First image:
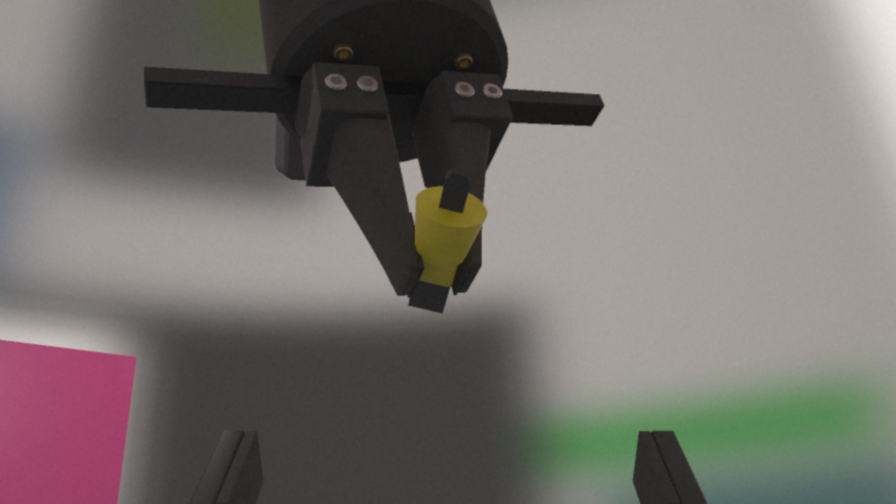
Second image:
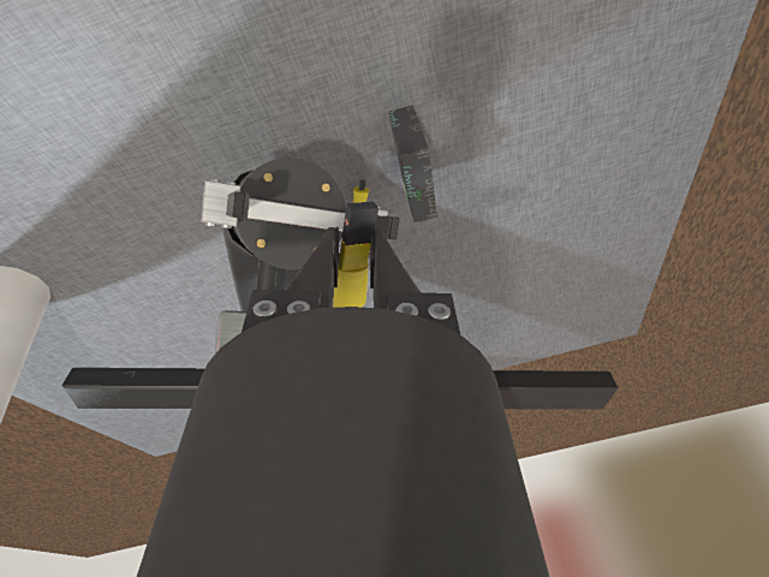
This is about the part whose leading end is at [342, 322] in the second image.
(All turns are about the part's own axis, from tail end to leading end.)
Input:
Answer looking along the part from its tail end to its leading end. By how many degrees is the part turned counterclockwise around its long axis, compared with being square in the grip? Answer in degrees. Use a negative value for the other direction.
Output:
23
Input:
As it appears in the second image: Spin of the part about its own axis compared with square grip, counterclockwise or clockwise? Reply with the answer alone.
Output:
Counterclockwise
